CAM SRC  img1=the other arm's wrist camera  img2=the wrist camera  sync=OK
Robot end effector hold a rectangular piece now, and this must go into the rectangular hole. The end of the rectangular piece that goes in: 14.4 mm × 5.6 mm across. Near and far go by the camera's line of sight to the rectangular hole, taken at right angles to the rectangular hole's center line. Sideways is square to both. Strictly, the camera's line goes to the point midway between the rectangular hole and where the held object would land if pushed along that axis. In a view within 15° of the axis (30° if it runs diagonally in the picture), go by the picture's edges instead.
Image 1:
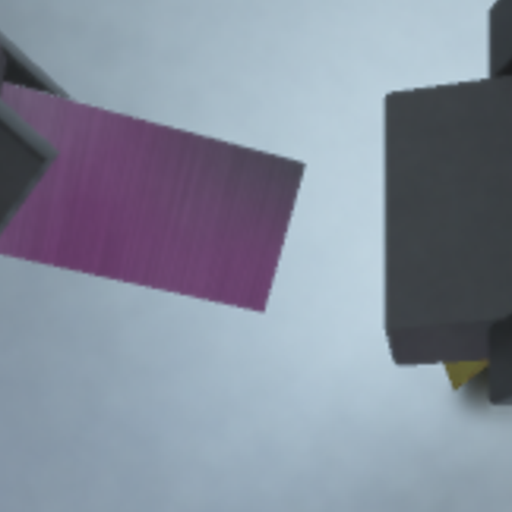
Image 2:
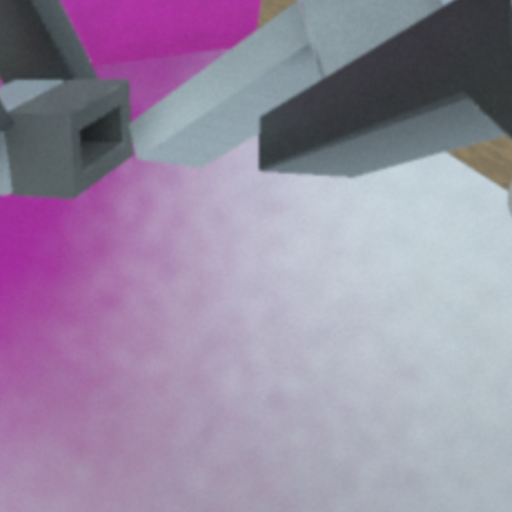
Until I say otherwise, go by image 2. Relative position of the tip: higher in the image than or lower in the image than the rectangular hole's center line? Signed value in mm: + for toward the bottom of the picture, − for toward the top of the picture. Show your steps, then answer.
Tip at (165, 147), rectangular hole at (104, 137)
Gap along the axis ≈ 11.2 mm
Pushed straight in, it lands at (99, 145)
Its miss has a component of 8.2 px toward the bottom of the picture
Scale that way ≈ 6.49 px/mm
Offset = 8.2 / 6.49 = 1.3 mm
Answer: 1.3
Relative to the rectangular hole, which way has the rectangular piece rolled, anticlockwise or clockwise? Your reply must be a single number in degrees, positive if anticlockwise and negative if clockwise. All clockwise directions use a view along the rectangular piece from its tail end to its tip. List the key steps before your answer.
Across its tip, its midline runs from (161, 130) to (170, 163)
Matched to the rectangular hole, that would run from (156, 131) to (175, 162)
So it's rolled about 28° clockwise
Answer: -28
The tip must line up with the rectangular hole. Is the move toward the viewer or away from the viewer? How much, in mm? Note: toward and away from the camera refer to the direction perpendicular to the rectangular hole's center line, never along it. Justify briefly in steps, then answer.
Image 2: tip at (165, 147), rectangular hole at (104, 137)
Image 1: tip at (276, 236), rectangular hole at (388, 237)
Let g be the gap along the axis, d the offset away from image 2's camera, and s the offset downward in image 2
s ≈ 1.3 mm
In image 2 it looks 9.5 mm out along the axis: 0.9 g + 0.44 d = 9.5
In image 1 it looks -1.3 mm across the axis (down is positive): 1.0 d + 0.07 s = -1.3
Solving: g = 11.2 mm, d = -1.4 mm
Answer: Away, 1.4 mm
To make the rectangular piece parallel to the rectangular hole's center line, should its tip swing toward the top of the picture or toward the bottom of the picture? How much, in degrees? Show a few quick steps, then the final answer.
Tip at (165, 147)
30 mm back along its center line: (342, 30)
If it were straight, that would be at (378, 153)
The difference has a component of 120.8 px toward the top of the picture
At about 8.32 px/mm, that's 120.8 / 8.32 = 14.5 mm
Its tail end leans asin(14.5 / 30) = 29° that way, so its tip points toward the bottom of the picture
Answer: Up, 29°
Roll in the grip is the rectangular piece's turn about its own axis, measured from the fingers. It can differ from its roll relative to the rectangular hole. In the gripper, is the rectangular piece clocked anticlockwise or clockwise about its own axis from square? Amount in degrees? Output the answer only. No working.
Anticlockwise, 4°
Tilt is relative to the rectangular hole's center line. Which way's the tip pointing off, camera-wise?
Away from the camera.
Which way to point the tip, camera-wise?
Toward the camera.
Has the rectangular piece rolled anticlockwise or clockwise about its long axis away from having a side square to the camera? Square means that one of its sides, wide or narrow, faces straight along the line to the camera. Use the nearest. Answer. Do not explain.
Clockwise
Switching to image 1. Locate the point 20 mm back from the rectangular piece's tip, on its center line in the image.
(85, 189)
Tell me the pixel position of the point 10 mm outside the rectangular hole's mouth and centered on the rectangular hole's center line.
(287, 248)
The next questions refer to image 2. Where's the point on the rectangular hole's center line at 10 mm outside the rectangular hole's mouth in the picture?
(162, 138)
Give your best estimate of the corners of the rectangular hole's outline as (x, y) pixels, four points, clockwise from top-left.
(80, 131), (122, 105), (125, 142), (84, 171)
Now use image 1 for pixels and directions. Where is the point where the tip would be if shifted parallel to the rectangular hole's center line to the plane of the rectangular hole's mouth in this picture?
(389, 223)
